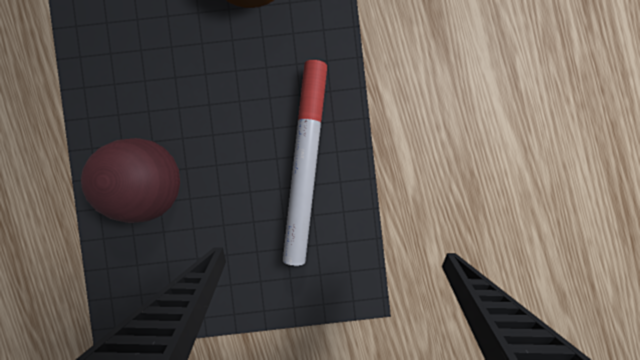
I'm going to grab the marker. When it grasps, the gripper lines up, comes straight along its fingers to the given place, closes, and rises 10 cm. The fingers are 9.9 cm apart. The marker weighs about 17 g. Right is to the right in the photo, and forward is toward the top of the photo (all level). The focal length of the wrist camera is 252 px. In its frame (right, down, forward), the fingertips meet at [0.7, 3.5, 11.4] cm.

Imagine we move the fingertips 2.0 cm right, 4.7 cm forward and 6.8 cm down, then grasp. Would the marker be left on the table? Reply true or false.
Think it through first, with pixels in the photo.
Open fingertips: [287, 158] and [425, 162]
Their height above the table: 0.7 cm
Way in: clear.
The fingers overlap it by 1.3 cm from their tips.
Width at the pads: 1.5 cm
Once gripped, the pads press on it head-on.
Weight: about 17 g
Center of mass: [304, 163]
The pads can hold that.
Answer: false

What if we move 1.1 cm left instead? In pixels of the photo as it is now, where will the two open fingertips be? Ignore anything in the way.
[200, 254] and [419, 259]

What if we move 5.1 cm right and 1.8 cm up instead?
[341, 269] and [599, 275]

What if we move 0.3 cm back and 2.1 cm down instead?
[239, 248] and [424, 252]

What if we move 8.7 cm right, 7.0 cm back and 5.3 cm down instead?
[385, 334] and [533, 337]
